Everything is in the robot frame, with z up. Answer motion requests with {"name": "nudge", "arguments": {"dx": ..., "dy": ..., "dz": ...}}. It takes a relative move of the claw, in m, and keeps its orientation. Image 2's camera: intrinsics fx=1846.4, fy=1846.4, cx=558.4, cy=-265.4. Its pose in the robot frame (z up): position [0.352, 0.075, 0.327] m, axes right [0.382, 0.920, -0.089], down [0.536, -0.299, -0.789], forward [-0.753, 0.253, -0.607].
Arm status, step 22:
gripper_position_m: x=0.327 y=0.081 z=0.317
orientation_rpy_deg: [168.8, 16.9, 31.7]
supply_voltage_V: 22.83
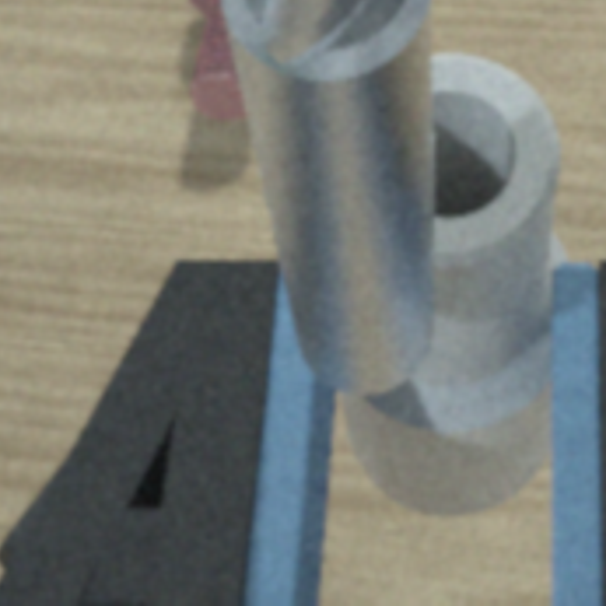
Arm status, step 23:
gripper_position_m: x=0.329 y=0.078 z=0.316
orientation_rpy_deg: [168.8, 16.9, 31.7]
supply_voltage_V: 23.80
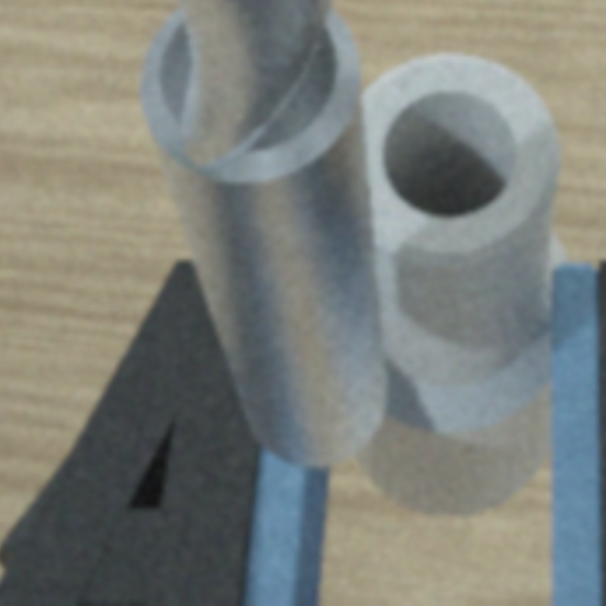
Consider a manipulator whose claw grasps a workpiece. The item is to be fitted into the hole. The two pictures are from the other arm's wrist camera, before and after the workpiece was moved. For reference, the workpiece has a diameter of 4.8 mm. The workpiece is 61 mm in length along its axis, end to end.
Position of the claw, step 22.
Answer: x=0.327 y=0.081 z=0.317
